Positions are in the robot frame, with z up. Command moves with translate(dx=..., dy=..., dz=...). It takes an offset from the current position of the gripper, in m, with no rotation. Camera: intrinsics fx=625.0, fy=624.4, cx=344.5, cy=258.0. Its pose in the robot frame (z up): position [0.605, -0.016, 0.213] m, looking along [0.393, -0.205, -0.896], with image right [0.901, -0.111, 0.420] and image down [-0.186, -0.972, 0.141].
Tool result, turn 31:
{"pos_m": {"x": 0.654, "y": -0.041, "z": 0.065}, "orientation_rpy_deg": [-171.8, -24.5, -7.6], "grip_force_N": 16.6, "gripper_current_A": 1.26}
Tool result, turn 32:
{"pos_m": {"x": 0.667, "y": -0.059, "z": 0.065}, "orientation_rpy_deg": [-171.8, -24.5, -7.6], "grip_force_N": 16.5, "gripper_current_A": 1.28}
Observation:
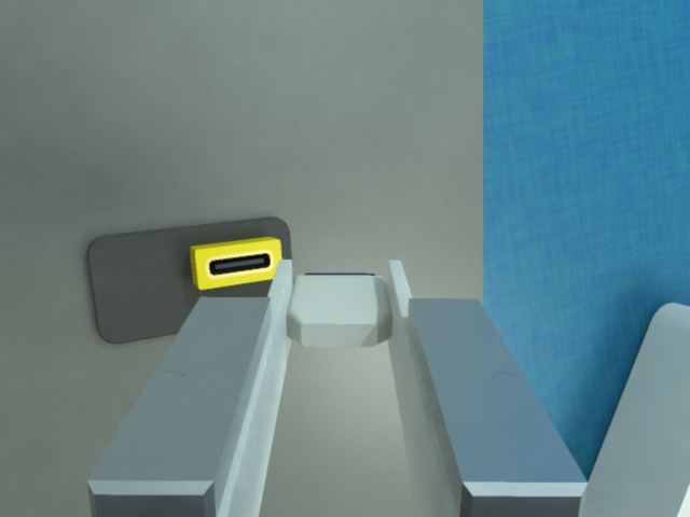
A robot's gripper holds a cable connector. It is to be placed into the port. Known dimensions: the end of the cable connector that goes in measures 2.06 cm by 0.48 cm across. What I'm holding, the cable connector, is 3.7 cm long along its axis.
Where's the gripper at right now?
{"x": 0.667, "y": -0.059, "z": 0.065}
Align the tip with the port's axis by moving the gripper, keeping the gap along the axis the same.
translate(dx=-0.016, dy=0.001, dz=0.000)
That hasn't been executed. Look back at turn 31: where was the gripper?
{"x": 0.654, "y": -0.041, "z": 0.065}
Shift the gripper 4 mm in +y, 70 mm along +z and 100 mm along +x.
translate(dx=0.100, dy=0.004, dz=0.070)
